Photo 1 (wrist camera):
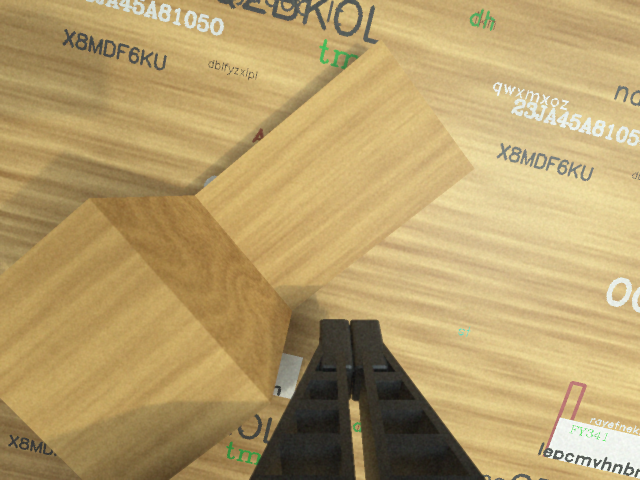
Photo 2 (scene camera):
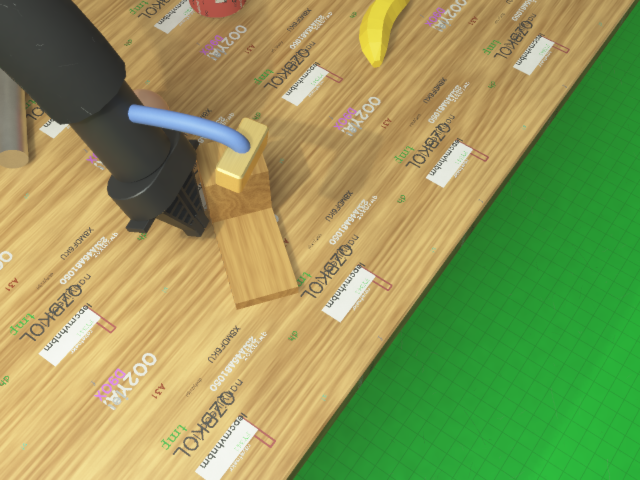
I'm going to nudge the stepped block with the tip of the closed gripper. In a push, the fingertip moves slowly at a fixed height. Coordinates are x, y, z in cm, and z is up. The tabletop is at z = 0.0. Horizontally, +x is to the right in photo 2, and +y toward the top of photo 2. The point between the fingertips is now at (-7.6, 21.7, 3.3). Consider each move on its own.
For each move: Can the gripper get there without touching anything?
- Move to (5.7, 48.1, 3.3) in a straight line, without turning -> No.
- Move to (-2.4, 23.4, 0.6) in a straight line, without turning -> No.
